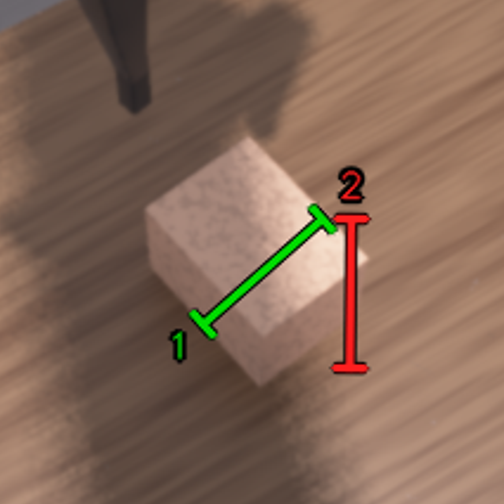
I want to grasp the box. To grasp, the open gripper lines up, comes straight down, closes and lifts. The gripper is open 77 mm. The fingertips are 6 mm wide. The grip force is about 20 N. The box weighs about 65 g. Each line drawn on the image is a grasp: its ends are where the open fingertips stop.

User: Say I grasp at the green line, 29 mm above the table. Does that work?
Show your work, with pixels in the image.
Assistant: Open fingertips: (203, 324) and (322, 219)
Way in: clear.
The fingers overlap it by 24 mm from their tips.
Width at the pads: 59 mm
Once gripped, the pads press on it about 5° from head-on.
Weight: about 65 g
Center of mass: (254, 262), 7 mm horizontally from the middle of where it's gripped
The pads can hold that.
Answer: Yes
